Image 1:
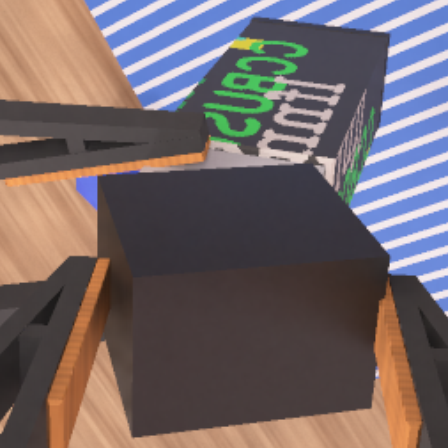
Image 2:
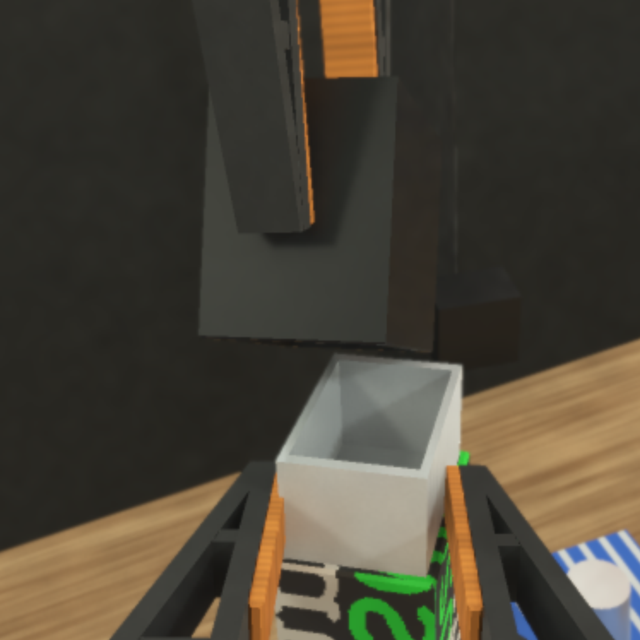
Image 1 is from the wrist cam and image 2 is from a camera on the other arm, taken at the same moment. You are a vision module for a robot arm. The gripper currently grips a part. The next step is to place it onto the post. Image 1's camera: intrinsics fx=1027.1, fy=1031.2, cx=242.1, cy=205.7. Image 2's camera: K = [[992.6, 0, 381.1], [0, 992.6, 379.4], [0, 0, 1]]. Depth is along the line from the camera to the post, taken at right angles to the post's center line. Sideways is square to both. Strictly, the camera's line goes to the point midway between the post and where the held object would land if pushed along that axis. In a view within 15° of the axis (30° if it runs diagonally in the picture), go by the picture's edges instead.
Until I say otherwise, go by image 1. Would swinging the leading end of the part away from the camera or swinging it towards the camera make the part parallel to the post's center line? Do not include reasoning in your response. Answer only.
Towards
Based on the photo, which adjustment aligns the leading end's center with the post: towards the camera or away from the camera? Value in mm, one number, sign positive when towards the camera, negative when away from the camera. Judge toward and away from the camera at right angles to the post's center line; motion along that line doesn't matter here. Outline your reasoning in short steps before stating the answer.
Image 1: leading end at (204, 238), post at (216, 247)
Image 2: leading end at (327, 345), post at (375, 409)
Let g be the gap along the axis, d the offset away from image 1's camera, and s the offset to the right in image 1
s ≈ -2.6 mm
In image 1 it looks -0.3 mm out along the axis: 0.55 g + 0.84 d + 0.01 s = -0.3
In image 2 it looks 9.7 mm out along the axis: 0.85 g - 0.33 d + 0.42 s = 9.7
Solving: g = 10.0 mm, d = -6.9 mm
Answer: -6.9
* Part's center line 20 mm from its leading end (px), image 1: (234, 296)
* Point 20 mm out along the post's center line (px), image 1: (183, 304)
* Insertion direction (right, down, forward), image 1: [0.25, -0.44, 0.86]
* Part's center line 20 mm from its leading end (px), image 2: (333, 212)
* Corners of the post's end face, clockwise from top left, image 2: (334, 353), (462, 365), (427, 478), (275, 461)
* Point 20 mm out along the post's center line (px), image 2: (373, 291)
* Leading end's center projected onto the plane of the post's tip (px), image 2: (330, 403)
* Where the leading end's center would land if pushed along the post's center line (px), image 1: (220, 211)
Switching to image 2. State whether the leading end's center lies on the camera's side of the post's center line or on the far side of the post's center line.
Far side
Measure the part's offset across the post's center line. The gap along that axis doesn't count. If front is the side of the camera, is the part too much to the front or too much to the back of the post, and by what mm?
Too much to the back, 2.4 mm.
